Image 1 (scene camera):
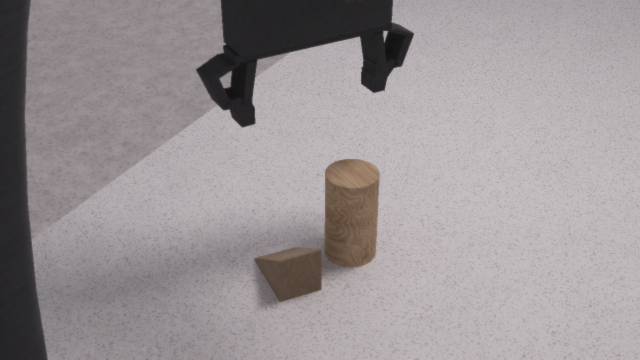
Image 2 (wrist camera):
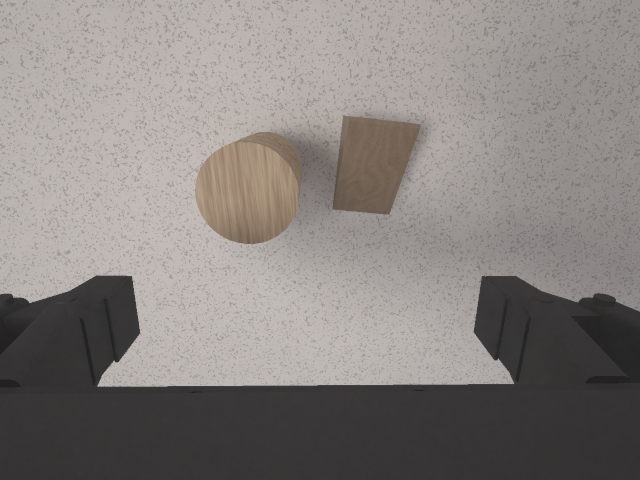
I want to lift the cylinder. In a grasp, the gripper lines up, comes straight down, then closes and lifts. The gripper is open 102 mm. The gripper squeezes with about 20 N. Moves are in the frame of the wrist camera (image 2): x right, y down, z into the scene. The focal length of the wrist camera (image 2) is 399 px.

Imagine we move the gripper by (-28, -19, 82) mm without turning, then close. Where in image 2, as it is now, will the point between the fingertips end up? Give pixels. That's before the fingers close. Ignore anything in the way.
(256, 240)

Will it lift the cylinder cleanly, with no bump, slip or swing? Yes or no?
No

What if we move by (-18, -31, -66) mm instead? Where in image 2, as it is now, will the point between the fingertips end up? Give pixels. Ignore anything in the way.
(159, 157)

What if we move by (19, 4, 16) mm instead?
(365, 310)
